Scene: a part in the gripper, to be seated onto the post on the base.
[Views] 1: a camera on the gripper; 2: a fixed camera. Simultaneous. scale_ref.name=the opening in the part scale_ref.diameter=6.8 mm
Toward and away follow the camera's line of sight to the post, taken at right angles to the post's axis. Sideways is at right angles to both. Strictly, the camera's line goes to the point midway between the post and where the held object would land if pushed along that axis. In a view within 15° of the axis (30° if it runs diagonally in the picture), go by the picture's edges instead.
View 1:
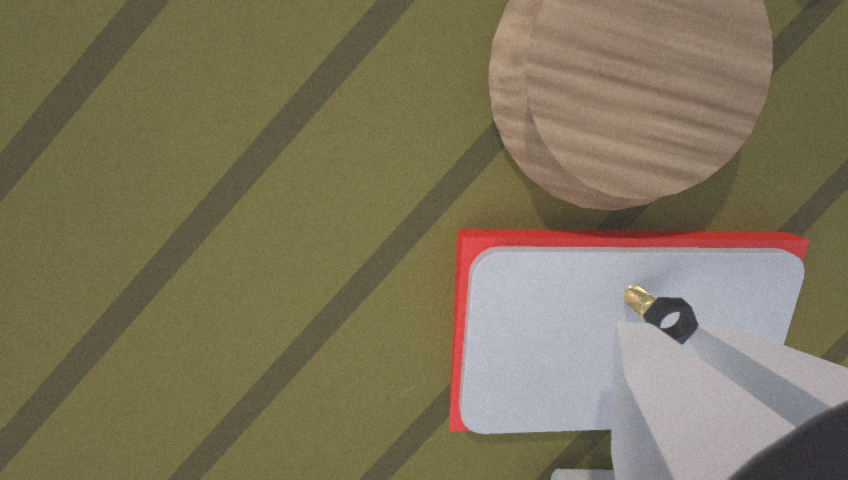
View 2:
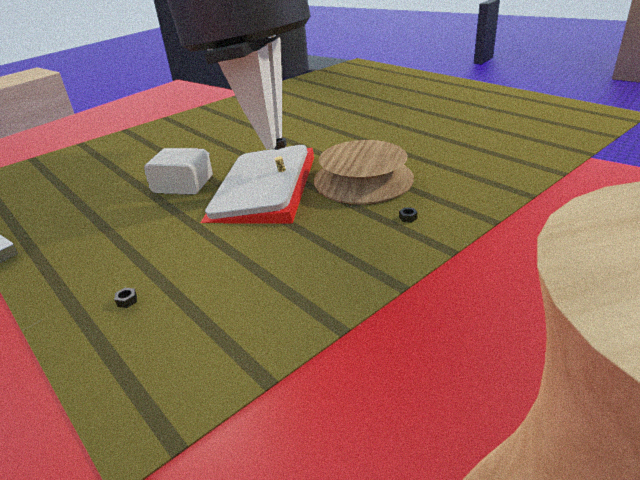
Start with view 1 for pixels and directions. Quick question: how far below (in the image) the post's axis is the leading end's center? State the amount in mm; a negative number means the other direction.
-1.4

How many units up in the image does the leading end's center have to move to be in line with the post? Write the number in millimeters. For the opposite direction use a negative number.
-1.4

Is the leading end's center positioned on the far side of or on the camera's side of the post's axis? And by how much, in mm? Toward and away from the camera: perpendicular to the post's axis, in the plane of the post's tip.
Camera's side, 2.4 mm

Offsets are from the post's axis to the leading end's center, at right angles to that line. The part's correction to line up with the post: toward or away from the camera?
Away

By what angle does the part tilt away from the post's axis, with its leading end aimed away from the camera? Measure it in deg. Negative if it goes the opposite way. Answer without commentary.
4.1

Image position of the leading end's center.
[665, 315]

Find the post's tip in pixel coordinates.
[652, 311]

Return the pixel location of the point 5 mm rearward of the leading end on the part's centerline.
[675, 325]

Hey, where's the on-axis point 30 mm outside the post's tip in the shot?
[728, 381]

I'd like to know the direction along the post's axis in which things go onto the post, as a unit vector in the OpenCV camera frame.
[-0.11, -0.33, 0.94]

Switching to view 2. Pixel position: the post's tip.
[278, 157]

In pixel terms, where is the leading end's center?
[279, 147]

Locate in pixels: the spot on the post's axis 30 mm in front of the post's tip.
[266, 116]

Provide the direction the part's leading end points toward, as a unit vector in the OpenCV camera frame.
[0.19, 0.87, 0.46]

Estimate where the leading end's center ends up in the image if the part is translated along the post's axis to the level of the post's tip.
[282, 156]

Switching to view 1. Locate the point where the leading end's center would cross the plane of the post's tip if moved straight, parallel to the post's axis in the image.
[650, 302]

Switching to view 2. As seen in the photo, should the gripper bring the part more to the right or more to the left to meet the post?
It should bring it more to the left.

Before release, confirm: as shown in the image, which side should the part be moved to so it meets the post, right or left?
Left

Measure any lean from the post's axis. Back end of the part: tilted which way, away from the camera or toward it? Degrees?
Away from the camera, 4.6°

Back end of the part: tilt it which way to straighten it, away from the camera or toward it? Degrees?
Toward the camera, 4.6°
